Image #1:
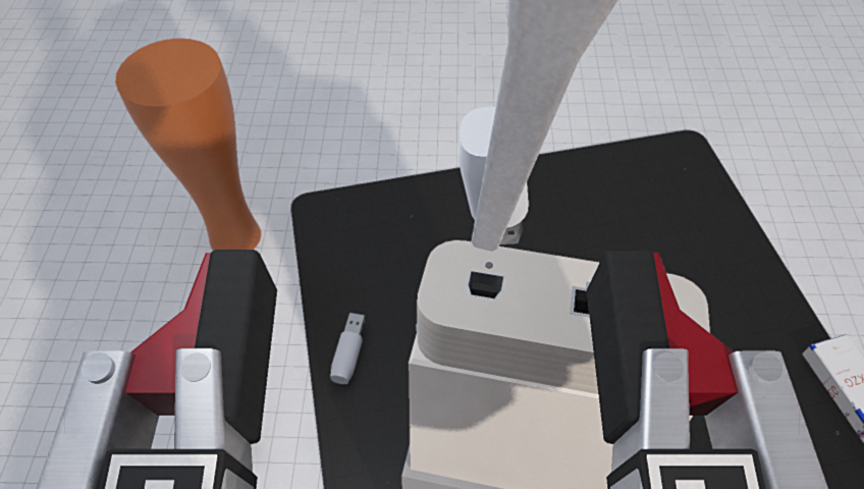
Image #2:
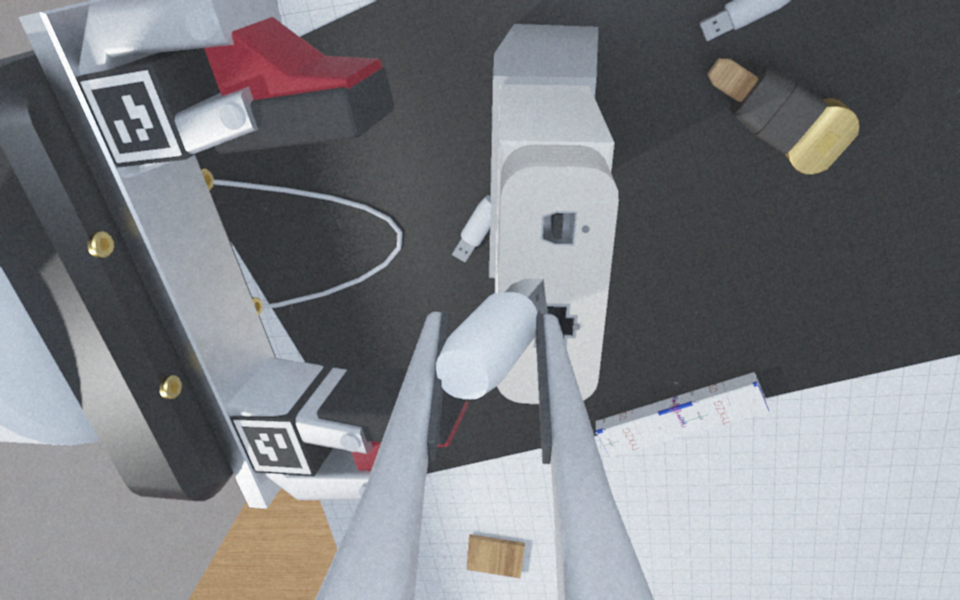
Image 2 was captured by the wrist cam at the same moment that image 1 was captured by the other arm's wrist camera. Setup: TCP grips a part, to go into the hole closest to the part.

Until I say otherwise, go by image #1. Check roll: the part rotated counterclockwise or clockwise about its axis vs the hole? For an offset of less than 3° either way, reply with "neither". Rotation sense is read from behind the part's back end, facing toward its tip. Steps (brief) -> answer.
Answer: Across its tip, its midline runs from (484, 230) to (522, 227)
Matched to the hole, that would run from (484, 227) to (522, 230)
So it's rolled about 10° counterclockwise
Answer: counterclockwise
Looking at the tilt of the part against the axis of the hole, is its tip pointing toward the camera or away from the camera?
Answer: away
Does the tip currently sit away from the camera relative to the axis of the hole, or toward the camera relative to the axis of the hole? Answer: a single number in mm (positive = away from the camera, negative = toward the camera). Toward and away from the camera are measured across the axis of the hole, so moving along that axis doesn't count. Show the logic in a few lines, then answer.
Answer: Image #1: tip at (503, 229), hole at (485, 285)
Image #2: tip at (529, 295), hole at (558, 228)
Let g be the gap along the axis, d the offset away from image #1's camera, and s the offset to the right in image #1
s ≈ 2.6 mm
In image #1 it looks 12.2 mm out along the axis: 0.64 g + 0.77 d - 0.01 s = 12.2
In image #2 it looks -8.4 mm across the axis (right is positive): 0.99 d - 0.16 s = -8.4
Solving: g = 28.8 mm, d = -8.1 mm
Answer: -8.1
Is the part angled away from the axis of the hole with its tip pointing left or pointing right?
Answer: right
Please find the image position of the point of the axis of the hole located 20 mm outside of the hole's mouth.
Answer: (491, 229)
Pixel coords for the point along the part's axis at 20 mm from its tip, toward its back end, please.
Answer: (496, 182)
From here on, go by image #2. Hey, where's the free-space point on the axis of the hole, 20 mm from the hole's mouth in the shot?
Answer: (564, 265)
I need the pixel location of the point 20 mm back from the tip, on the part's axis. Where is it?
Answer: (497, 333)
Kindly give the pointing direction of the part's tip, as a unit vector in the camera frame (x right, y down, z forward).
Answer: [0.37, -0.36, 0.86]
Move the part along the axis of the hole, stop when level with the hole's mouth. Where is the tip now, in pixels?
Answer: (525, 239)
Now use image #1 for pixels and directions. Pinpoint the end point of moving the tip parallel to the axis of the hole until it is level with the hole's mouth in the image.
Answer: (492, 312)
